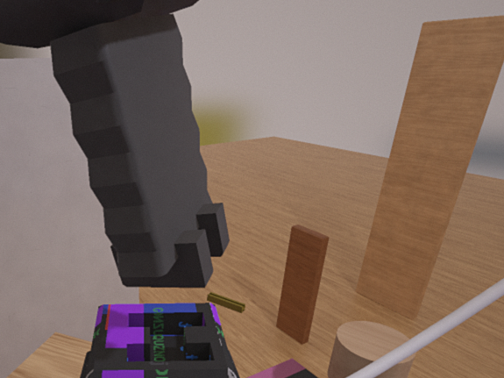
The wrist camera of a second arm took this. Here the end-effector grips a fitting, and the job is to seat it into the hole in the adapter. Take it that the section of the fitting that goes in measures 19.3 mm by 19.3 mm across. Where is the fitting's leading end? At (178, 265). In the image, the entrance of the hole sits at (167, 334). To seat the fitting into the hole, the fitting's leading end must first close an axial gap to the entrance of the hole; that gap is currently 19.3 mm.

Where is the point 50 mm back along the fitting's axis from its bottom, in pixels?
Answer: (117, 17)
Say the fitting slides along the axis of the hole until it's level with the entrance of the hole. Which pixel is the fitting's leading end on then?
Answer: (176, 334)
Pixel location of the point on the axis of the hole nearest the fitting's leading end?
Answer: (168, 265)
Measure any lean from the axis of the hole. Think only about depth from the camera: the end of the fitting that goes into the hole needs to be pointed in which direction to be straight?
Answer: Toward the camera
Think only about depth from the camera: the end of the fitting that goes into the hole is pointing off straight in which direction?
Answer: Away from the camera
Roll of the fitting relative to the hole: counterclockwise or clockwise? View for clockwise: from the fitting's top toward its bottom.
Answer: clockwise
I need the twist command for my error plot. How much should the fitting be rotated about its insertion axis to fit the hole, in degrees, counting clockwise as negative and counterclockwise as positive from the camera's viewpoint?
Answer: 25°
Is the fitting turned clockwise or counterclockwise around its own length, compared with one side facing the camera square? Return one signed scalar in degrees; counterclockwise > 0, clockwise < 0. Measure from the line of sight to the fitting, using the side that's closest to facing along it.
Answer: -27
